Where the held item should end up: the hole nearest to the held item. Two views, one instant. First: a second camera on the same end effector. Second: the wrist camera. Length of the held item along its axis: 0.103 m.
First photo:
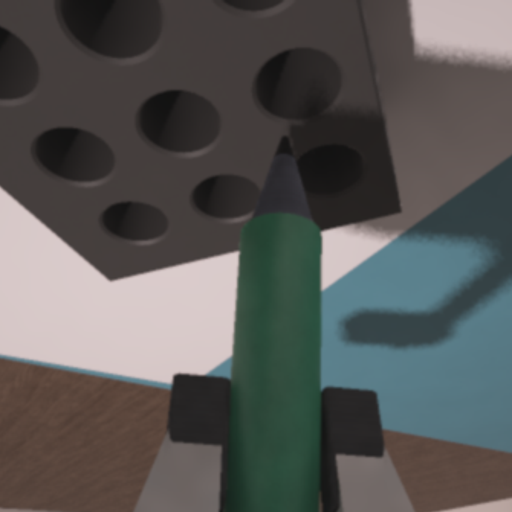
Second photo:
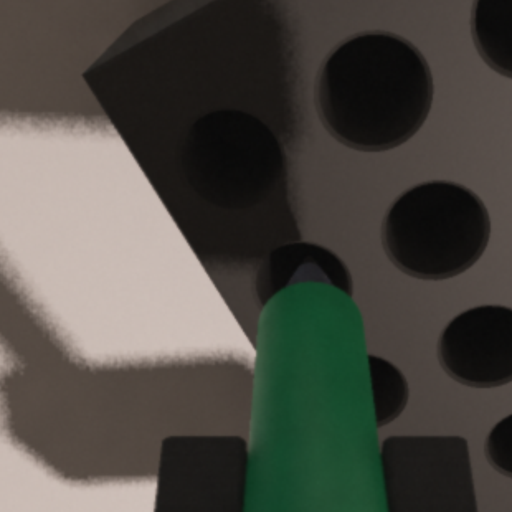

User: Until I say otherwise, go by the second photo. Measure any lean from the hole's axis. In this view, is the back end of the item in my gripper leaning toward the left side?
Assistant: No
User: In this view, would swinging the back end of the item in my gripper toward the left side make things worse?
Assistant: No
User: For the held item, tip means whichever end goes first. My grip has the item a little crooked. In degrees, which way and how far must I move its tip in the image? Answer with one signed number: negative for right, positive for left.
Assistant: -4.4°
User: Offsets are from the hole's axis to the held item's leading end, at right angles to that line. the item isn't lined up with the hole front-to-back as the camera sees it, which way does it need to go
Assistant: back, away from the camera
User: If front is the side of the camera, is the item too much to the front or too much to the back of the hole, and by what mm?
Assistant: Too much to the front, 8.4 mm.
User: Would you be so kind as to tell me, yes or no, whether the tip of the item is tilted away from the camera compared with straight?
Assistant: Yes
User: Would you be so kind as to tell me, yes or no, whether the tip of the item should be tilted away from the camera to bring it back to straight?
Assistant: No
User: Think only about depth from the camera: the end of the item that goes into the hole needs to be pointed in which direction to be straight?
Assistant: Toward the camera
